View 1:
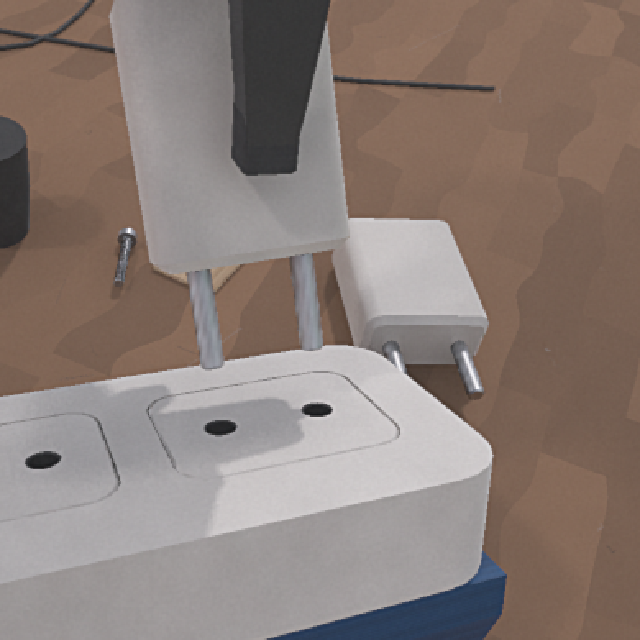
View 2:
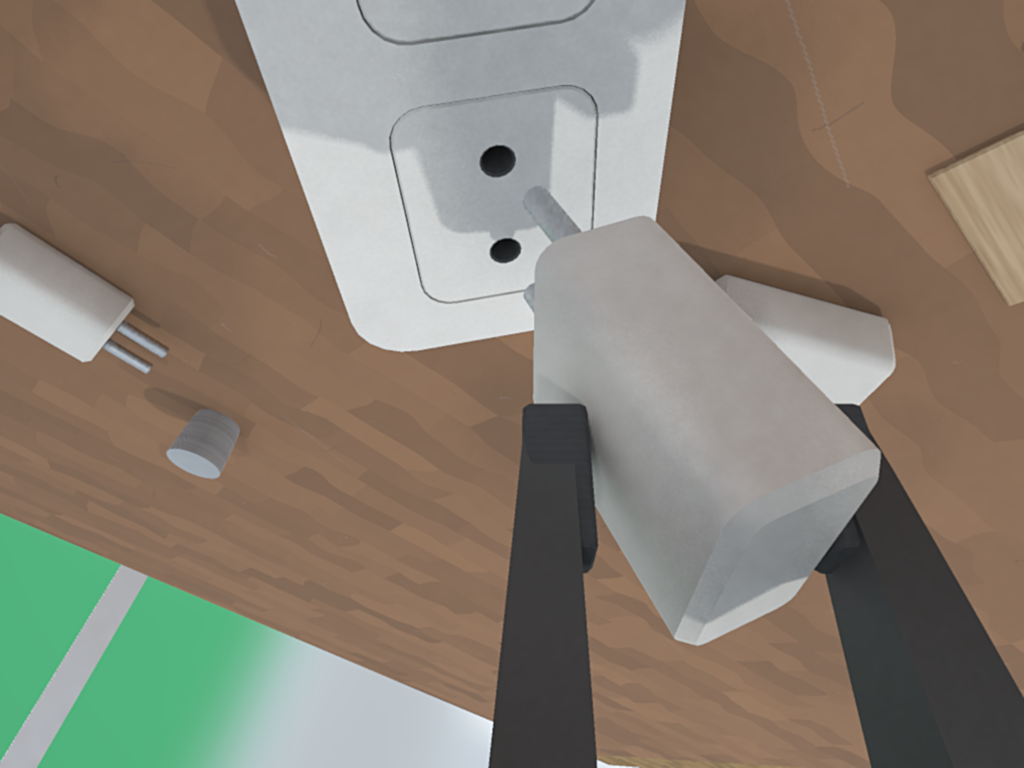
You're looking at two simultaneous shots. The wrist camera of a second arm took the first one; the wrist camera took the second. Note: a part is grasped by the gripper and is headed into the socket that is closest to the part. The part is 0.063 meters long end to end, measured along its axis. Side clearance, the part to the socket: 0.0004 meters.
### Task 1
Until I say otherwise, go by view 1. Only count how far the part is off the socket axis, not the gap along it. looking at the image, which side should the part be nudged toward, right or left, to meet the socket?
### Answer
right

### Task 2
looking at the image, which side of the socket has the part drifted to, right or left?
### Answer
left

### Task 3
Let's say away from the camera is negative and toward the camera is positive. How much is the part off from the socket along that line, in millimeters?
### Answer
-3 mm

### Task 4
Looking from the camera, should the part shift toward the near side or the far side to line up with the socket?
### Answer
Near side

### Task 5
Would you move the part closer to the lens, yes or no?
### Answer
Yes

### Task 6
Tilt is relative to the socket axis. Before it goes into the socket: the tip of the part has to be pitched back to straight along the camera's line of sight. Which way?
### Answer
Away from the lens

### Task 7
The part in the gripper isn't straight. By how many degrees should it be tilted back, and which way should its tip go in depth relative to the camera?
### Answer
12°, tip away from the camera

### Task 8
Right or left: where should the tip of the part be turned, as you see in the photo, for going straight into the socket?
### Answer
left

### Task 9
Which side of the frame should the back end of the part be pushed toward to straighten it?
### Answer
Right

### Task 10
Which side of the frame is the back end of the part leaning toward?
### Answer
Left
